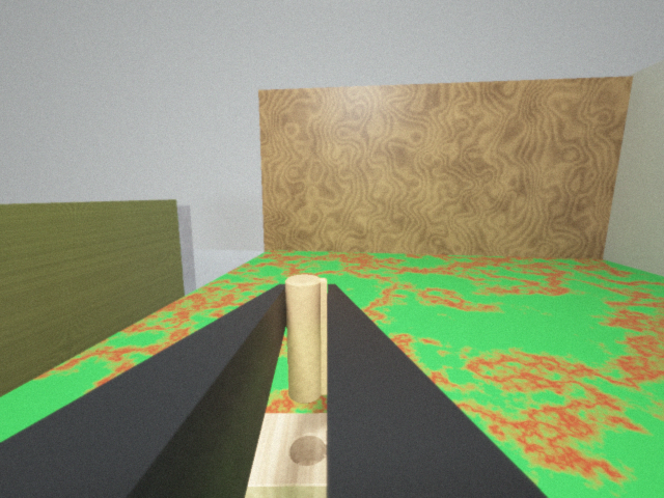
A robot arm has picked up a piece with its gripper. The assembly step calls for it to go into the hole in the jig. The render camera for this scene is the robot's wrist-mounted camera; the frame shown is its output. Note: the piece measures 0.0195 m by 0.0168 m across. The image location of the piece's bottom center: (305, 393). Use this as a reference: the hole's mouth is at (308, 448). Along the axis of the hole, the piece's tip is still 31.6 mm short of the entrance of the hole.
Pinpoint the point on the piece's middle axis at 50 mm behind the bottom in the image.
(303, 298)
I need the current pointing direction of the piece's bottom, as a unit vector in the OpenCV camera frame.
[0.00, 0.98, 0.18]
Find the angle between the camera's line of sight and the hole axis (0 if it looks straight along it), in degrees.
47°
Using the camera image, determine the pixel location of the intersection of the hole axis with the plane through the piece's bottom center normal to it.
(307, 393)
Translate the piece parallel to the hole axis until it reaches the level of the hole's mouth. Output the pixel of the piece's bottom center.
(306, 448)
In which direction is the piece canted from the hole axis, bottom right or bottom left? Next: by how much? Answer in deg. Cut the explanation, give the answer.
0°
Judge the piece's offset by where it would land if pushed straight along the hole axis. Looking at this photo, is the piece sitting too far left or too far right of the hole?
It's sitting too far left.
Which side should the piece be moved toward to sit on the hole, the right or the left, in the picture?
right
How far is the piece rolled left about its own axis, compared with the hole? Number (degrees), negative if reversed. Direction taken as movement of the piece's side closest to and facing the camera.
0
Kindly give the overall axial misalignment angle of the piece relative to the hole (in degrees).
0°
